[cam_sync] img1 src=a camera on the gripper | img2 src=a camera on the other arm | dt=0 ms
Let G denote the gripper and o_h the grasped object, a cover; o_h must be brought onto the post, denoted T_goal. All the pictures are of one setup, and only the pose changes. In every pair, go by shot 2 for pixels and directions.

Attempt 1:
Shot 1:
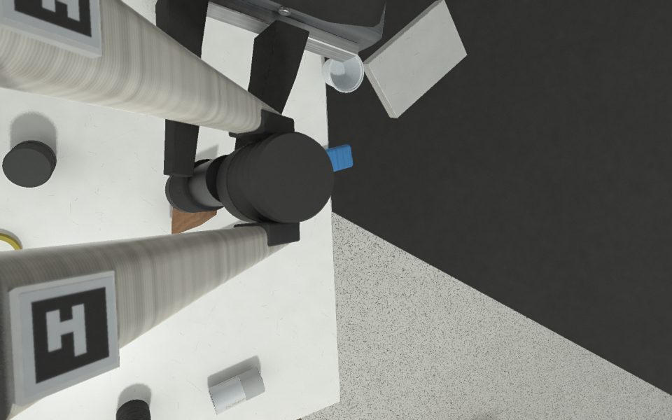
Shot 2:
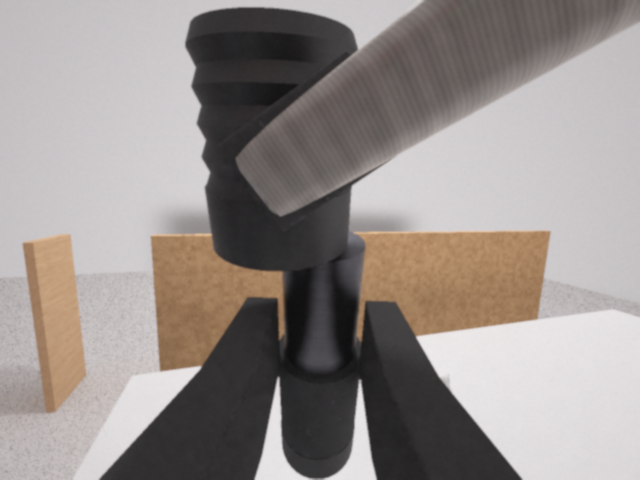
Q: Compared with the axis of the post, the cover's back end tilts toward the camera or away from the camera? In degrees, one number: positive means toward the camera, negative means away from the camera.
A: 0

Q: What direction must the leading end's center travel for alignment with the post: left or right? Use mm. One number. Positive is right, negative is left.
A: 8.8

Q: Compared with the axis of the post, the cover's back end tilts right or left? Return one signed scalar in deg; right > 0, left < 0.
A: 0
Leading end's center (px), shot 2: (282, 239)
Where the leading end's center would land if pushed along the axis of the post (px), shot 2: (282, 239)
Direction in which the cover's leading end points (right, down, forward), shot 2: [-0.02, 0.91, 0.41]

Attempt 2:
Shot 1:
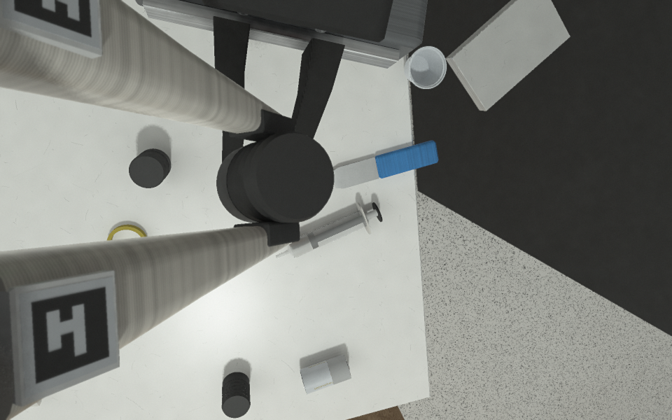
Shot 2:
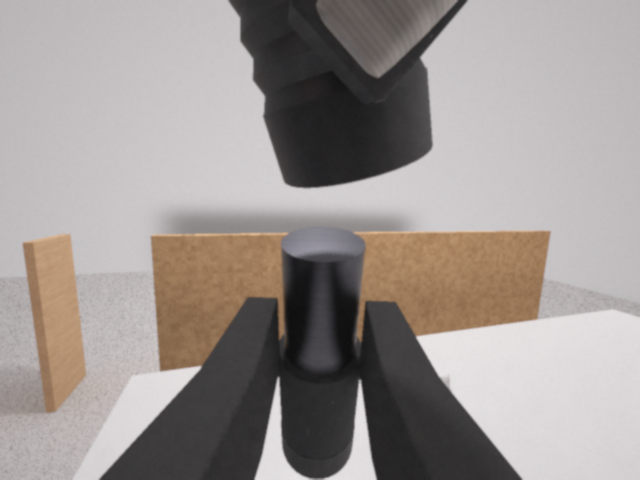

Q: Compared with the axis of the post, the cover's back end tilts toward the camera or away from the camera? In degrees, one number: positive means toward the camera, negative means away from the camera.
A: 4

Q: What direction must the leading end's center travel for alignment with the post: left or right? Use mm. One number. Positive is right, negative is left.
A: -5.5

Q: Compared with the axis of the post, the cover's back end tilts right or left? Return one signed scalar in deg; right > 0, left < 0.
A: -16
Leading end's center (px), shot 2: (354, 161)
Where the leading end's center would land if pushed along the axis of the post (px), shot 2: (348, 240)
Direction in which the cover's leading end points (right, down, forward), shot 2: [0.25, 0.86, 0.44]

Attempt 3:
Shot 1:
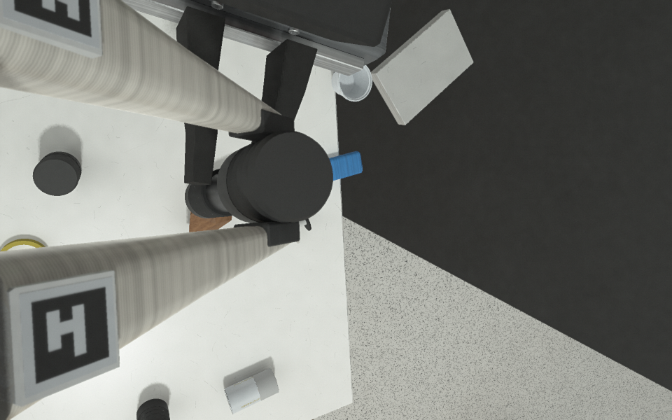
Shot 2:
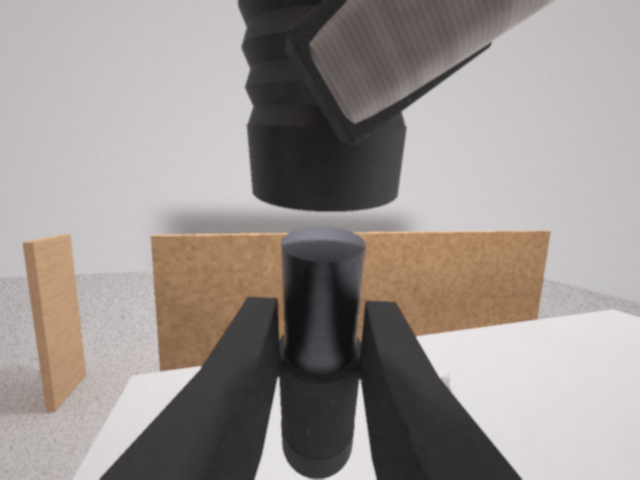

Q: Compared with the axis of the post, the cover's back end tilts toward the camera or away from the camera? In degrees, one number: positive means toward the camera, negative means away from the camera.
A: 0

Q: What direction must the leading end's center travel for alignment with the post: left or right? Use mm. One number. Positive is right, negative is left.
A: 0.0

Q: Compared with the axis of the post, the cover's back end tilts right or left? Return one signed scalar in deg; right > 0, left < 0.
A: 0
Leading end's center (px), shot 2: (324, 190)
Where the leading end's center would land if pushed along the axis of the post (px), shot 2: (323, 241)
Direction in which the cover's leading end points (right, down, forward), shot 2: [-0.02, 0.91, 0.41]

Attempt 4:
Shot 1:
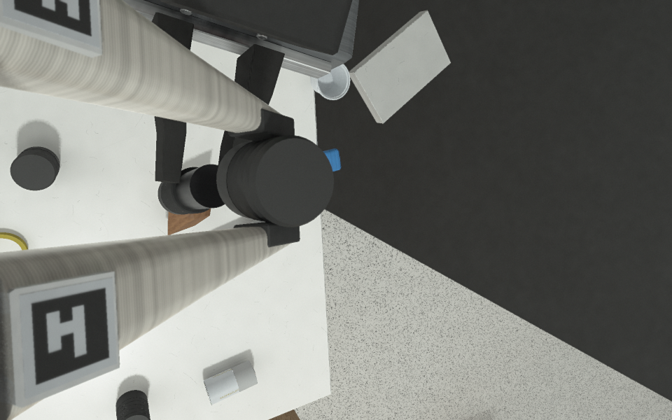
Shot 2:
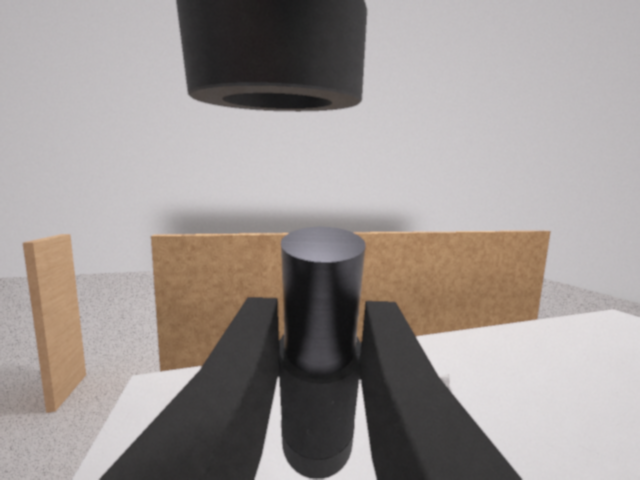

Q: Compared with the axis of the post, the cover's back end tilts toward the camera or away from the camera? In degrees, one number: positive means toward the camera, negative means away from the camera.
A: -5

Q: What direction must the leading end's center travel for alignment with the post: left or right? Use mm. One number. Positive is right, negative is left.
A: 8.4

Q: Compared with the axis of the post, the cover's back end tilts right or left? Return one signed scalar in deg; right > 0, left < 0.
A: 0
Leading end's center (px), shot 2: (278, 102)
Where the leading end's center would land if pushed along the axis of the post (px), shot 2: (283, 244)
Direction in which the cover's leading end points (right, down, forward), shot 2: [-0.02, 0.94, 0.33]

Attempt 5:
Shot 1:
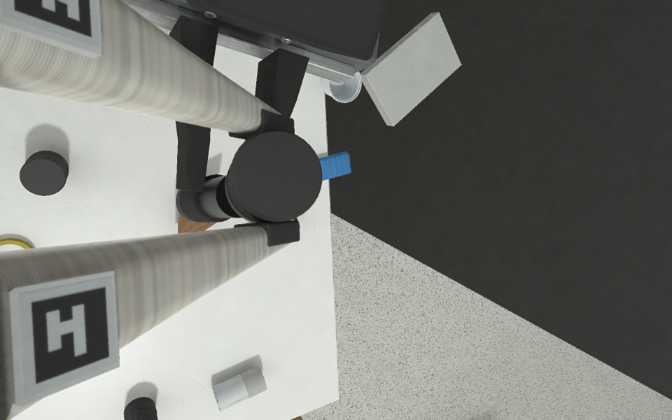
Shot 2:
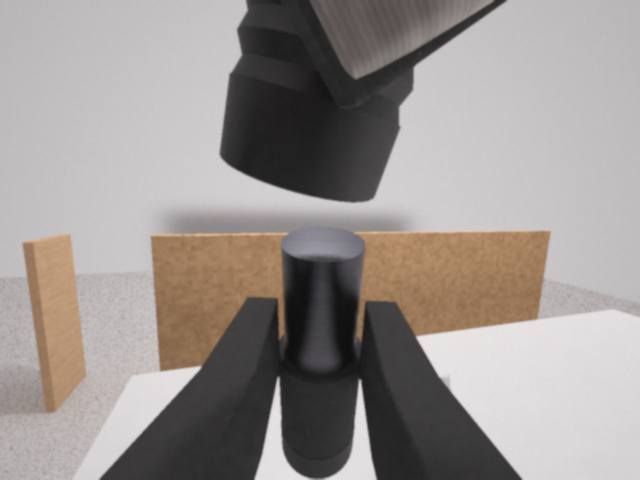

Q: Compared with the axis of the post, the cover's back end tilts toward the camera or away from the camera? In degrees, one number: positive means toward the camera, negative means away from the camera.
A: 1

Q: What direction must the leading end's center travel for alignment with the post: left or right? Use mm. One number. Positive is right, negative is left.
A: 4.6

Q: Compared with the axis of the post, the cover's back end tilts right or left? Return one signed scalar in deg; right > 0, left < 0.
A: 14
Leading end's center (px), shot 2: (300, 173)
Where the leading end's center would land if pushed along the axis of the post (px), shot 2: (301, 247)
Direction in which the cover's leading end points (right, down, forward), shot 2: [-0.27, 0.87, 0.40]

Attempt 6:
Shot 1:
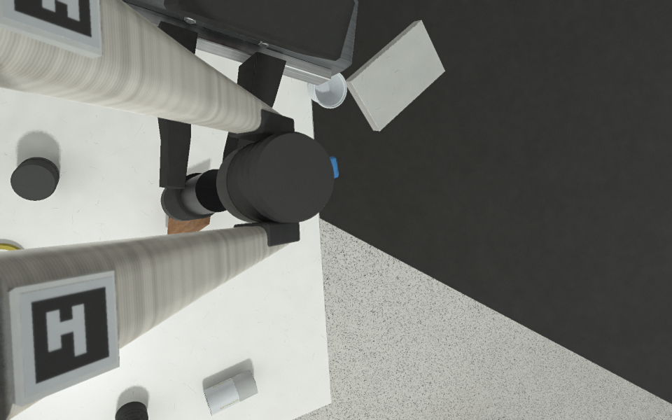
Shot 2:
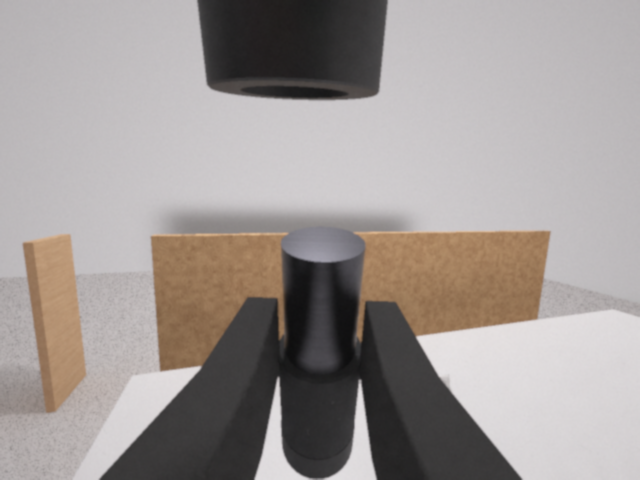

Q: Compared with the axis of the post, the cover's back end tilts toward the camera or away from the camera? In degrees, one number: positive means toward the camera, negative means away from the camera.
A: -2

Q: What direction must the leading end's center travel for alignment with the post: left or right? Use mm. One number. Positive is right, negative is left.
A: 5.6

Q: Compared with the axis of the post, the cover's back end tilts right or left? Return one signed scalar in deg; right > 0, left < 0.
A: 0
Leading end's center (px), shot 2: (295, 93)
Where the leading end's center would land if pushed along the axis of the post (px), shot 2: (297, 242)
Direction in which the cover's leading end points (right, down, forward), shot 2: [-0.03, 0.92, 0.38]
